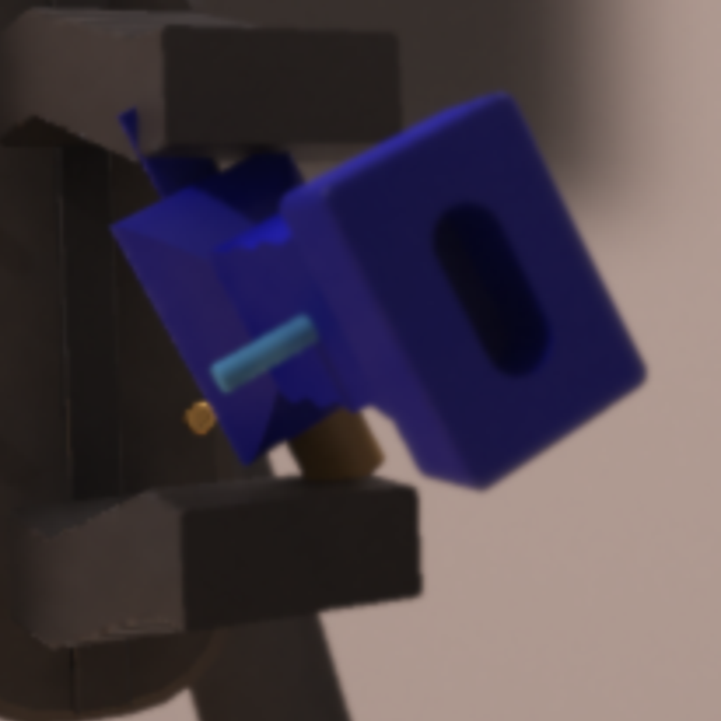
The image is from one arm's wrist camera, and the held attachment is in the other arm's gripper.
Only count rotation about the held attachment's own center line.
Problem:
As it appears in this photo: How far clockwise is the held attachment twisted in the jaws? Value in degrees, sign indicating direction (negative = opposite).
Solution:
-26.3
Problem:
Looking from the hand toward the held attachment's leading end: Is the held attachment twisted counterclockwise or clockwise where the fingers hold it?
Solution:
Clockwise
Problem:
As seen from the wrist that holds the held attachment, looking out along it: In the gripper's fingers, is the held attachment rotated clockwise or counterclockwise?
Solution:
Clockwise
